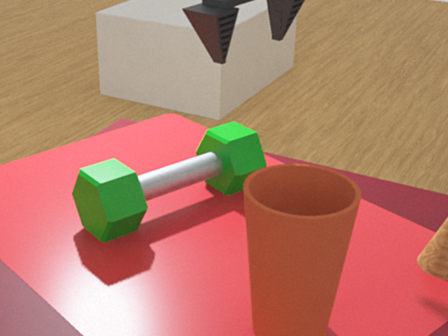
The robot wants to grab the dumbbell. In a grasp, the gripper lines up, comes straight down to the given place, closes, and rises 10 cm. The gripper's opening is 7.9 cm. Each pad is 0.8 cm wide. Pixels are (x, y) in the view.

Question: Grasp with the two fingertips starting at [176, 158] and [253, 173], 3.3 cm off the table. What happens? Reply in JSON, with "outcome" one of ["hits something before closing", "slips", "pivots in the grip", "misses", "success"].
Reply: {"outcome": "slips"}
